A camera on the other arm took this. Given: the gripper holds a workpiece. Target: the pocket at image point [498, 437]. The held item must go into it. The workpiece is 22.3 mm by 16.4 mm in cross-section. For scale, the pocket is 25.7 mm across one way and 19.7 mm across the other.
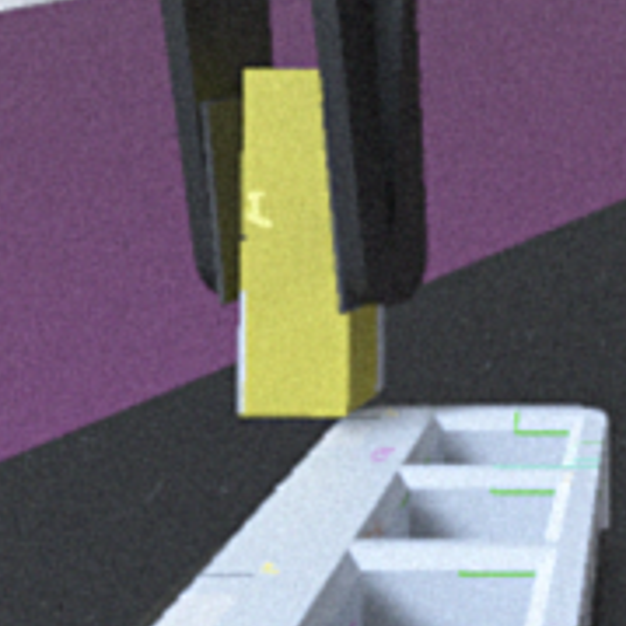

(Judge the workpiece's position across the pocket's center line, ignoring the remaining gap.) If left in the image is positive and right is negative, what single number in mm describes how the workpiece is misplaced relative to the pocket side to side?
+27.8 mm
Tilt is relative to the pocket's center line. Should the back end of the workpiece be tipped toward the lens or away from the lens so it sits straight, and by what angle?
Toward the lens, 2.6°
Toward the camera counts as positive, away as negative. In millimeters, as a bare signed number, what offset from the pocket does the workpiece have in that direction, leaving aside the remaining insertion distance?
-19.7
